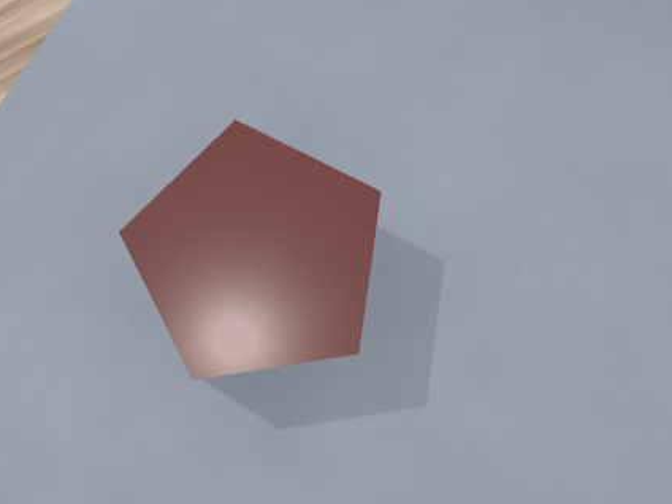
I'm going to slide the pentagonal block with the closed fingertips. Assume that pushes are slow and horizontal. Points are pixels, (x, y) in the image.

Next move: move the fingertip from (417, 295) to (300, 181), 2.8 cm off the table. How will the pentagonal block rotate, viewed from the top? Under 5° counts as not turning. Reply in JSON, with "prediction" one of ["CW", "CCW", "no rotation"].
{"prediction": "CCW"}
